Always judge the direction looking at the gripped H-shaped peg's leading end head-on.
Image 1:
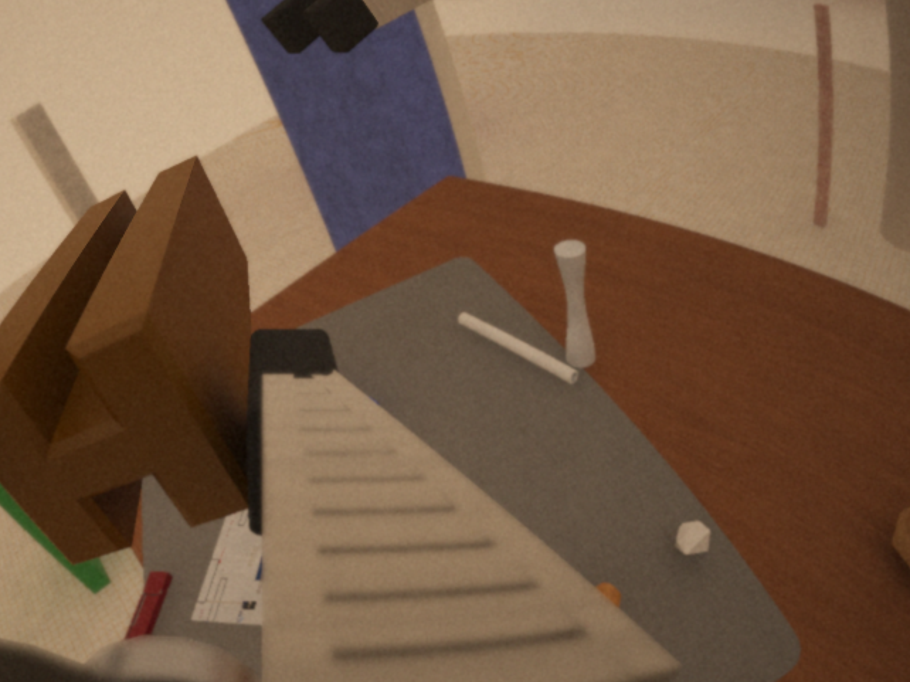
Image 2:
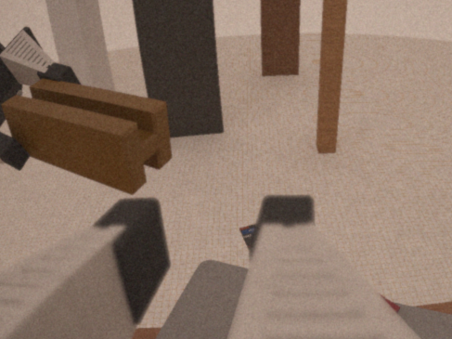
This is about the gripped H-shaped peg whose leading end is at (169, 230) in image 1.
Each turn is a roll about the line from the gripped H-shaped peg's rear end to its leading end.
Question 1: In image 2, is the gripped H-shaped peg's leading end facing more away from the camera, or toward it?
Toward
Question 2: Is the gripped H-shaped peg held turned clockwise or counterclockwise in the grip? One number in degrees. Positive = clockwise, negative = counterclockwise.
23
